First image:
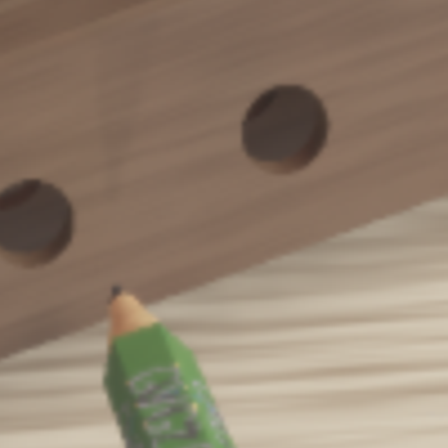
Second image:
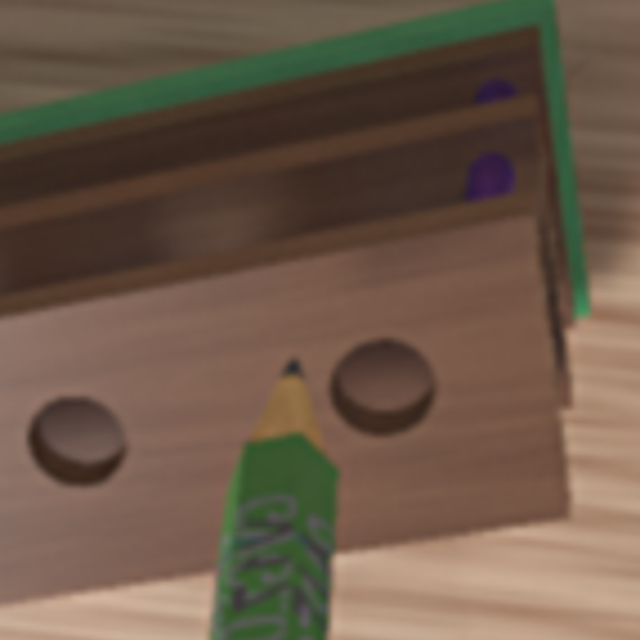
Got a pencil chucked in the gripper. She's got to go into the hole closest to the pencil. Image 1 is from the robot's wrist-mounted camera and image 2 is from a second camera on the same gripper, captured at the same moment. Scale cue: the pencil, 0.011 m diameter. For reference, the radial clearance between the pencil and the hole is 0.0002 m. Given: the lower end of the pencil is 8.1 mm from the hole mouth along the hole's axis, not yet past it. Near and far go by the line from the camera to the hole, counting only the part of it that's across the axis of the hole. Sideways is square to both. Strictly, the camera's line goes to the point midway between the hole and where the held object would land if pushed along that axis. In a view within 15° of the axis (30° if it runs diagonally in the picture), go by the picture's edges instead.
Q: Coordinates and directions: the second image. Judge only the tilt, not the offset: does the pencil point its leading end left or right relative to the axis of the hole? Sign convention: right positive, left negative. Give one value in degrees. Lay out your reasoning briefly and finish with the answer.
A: Leading end at x=293, y=362
30 mm back along its center line: x=279, y=512
If it were straight, that would be at x=264, y=517
The difference has a component of 13.9 px right
At about 10.65 px/mm, that's 13.9 / 10.65 = 1.3 mm
Its back end leans asin(1.3 / 30) = 2° that way, so its leading end points left
Final answer: -2
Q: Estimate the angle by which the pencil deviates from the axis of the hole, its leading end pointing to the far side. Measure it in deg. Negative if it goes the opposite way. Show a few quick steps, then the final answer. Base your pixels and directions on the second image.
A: Leading end at x=293, y=362
30 mm back along its center line: x=279, y=512
If it were straight, that would be at x=264, y=517
The difference has a component of 7.5 px to the near side
At about 9.43 px/mm, that's 7.5 / 9.43 = 0.8 mm
Its back end leans asin(0.8 / 30) = 2° that way, so its leading end points to the far side
Final answer: 2
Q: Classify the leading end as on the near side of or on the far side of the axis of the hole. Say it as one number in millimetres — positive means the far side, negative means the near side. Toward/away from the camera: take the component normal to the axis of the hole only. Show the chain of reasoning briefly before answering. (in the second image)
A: The second image: leading end at x=293, y=362, hole at x=382, y=388
The first image: leading end at x=116, y=288, hole at x=30, y=224
Let g be the gap along the axis, d the offset away from the second image's camera, and s the offset to the right in the second image
s ≈ -9.6 mm
In the second image it looks -1.7 mm out along the axis: 0.47 g + 0.88 d + 0.03 s = -1.7
In the first image it looks 11.7 mm out along the axis: 0.34 g - 0.85 d - 0.41 s = 11.7
Solving: g = 8.1 mm, d = -5.9 mm
Final answer: -5.9
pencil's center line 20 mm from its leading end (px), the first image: x=141, y=351
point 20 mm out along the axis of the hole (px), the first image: x=56, y=277
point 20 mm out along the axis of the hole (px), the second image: x=370, y=486
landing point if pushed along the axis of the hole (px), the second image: x=300, y=325
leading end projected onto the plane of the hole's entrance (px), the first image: x=104, y=267
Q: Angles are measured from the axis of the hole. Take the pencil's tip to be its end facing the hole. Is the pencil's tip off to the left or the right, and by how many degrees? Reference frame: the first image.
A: The right, 3°
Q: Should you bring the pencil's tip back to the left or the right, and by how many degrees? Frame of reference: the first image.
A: The left, 3°
